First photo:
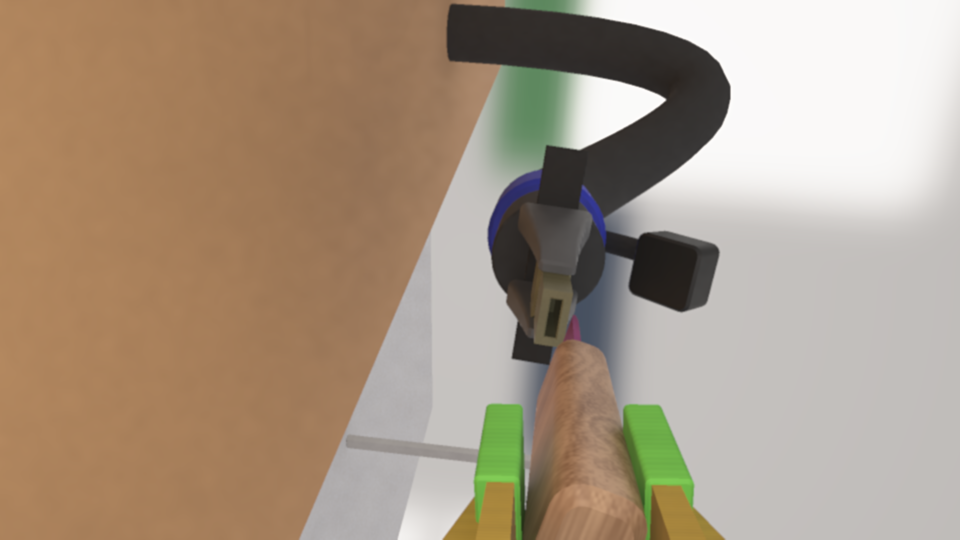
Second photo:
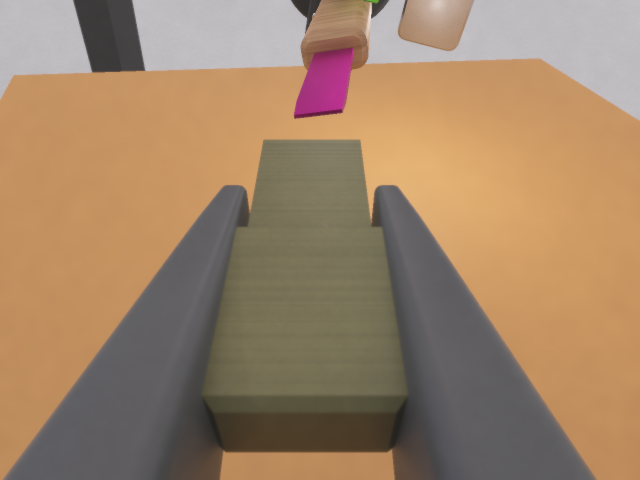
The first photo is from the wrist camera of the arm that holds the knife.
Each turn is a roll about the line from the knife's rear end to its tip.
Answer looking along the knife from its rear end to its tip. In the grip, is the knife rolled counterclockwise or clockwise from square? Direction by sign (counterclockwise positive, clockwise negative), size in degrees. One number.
-20.5
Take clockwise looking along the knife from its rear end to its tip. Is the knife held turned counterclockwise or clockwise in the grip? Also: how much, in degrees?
20.5° clockwise
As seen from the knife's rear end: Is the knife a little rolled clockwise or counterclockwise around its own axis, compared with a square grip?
clockwise
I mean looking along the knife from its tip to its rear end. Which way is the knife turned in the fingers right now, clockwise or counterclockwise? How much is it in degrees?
20.5° counterclockwise
